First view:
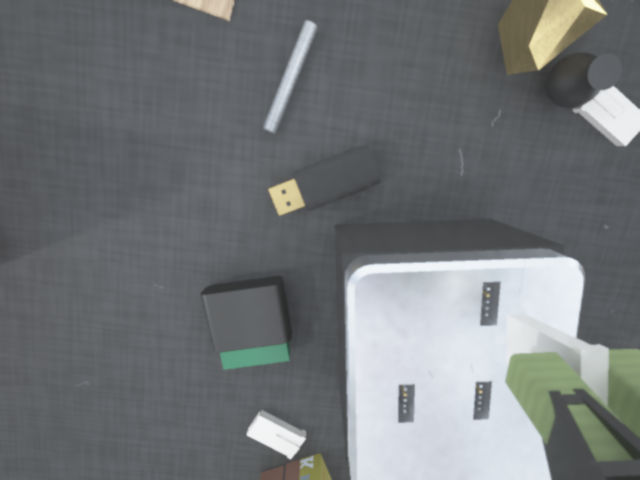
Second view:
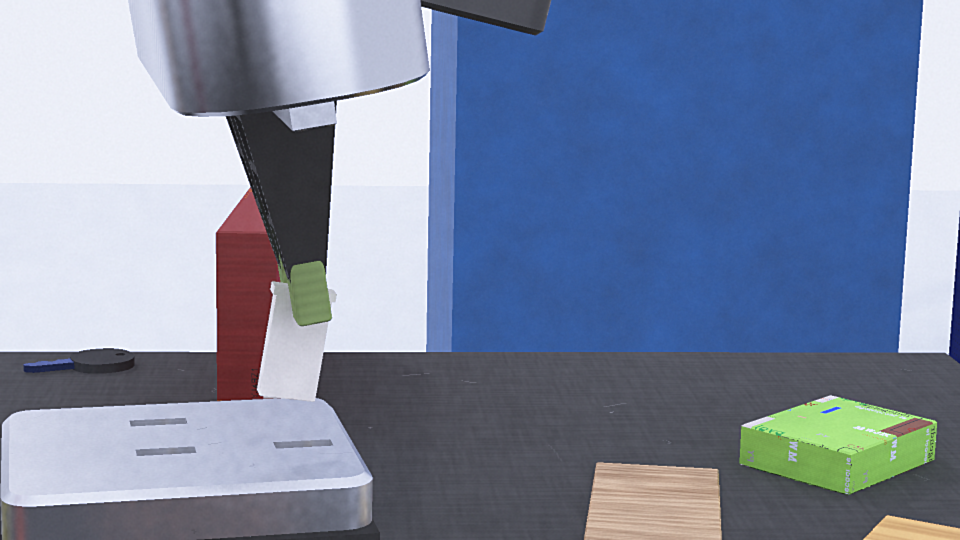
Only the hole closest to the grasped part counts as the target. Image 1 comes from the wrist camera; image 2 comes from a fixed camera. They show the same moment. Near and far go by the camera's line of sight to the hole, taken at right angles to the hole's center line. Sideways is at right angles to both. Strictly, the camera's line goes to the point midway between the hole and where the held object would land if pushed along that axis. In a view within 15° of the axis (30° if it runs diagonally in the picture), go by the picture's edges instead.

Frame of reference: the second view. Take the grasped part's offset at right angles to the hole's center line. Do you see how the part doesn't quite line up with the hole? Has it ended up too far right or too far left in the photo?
It's ended up too far left.

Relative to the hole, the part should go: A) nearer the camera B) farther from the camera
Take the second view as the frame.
B

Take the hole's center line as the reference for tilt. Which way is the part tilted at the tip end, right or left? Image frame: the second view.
Left
